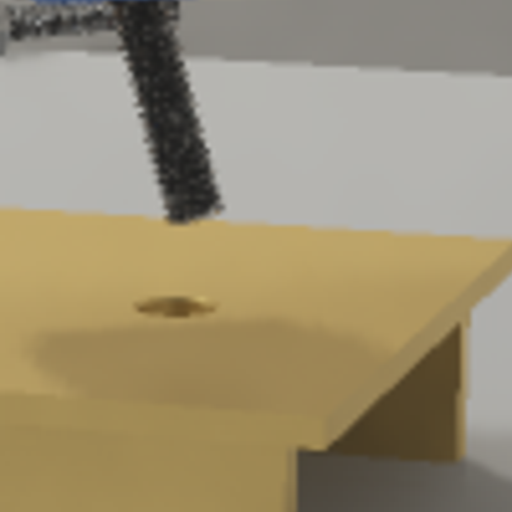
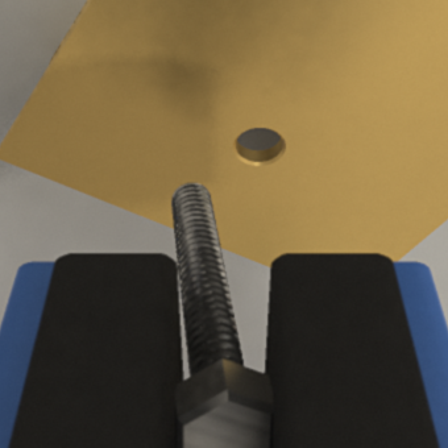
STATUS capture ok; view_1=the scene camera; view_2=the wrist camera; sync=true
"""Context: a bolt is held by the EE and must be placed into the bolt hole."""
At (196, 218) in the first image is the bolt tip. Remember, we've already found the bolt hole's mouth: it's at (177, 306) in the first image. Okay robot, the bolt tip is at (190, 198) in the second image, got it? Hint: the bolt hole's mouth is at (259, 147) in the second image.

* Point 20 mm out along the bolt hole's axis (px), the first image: (179, 64)
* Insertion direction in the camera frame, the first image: [0.03, 0.94, 0.33]
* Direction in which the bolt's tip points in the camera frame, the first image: [0.29, 0.93, 0.22]
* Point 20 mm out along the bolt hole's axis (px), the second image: (267, 281)
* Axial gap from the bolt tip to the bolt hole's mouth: 9 mm
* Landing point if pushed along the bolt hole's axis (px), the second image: (193, 142)
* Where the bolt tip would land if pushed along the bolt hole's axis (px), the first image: (195, 332)
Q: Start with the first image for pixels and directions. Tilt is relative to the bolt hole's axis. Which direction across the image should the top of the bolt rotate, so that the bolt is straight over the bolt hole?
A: Right
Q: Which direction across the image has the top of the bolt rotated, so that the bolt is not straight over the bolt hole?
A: Left
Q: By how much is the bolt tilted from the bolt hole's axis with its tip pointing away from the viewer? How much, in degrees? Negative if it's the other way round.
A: -4.6
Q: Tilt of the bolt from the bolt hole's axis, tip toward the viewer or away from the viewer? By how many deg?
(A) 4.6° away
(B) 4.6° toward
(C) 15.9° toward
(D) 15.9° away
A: B
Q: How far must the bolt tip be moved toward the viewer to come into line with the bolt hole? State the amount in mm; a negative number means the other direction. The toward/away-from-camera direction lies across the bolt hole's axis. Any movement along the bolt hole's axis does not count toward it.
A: -9
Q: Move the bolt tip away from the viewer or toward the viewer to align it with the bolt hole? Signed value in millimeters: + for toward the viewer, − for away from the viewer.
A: -9
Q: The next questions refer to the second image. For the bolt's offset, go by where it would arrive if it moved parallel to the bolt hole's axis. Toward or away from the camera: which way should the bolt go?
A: Away from the camera
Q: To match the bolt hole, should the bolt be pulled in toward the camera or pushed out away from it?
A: Pushed out
